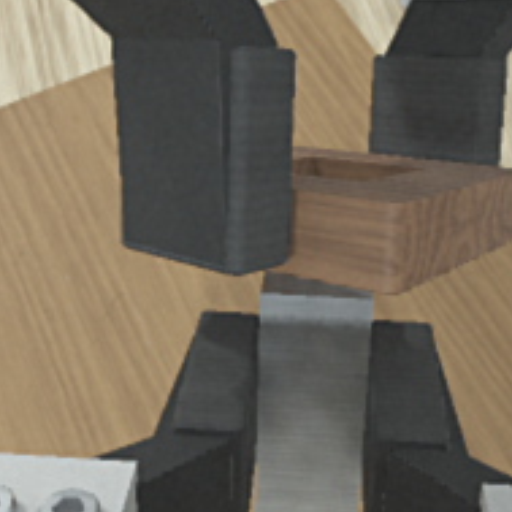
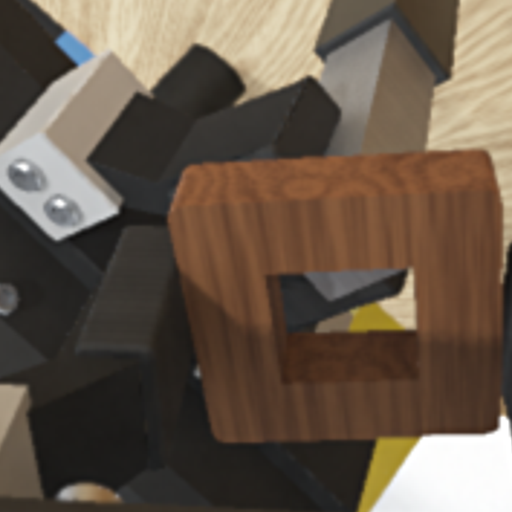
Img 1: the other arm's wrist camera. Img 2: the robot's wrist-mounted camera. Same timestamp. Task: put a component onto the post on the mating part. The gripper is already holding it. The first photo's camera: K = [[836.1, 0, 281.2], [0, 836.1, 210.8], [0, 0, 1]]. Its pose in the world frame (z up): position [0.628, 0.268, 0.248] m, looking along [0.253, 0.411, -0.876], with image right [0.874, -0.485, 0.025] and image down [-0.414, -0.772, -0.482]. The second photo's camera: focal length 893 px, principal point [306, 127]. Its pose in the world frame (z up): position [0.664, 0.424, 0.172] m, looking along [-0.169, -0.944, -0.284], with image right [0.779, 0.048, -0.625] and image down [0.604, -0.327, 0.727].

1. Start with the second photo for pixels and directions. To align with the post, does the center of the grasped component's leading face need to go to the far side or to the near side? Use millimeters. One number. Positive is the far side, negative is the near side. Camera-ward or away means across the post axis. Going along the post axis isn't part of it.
-0.6
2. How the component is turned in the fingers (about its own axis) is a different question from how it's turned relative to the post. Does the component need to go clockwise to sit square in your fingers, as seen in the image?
Yes
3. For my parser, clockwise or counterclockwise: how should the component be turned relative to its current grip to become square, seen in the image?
clockwise
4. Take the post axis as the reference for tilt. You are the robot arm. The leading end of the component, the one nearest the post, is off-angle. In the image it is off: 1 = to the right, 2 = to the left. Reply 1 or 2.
2
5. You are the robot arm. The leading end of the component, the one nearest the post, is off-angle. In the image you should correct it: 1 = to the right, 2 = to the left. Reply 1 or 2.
1
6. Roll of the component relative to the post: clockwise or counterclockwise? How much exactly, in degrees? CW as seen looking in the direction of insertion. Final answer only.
clockwise, 31 degrees
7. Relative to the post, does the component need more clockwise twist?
No.
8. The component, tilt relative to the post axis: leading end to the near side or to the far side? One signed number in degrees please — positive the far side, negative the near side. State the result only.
7
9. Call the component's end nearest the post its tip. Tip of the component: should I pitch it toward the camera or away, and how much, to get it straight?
Toward, 7°
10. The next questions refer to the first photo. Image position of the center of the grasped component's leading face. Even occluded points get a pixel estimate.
[331, 240]
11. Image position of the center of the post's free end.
[317, 273]
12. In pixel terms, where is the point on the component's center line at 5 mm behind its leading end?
[333, 202]
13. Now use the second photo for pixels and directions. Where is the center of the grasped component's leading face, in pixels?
[346, 279]
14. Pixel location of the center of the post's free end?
[339, 250]
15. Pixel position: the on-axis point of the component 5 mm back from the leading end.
[345, 304]
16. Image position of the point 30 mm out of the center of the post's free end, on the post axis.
[297, 435]
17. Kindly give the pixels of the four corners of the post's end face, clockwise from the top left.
[267, 234], [350, 194], [411, 266], [329, 301]
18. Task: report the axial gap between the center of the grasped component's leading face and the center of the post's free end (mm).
4.6 mm
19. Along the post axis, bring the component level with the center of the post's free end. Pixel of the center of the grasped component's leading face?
[350, 256]
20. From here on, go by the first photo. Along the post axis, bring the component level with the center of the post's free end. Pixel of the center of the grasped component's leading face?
[329, 271]
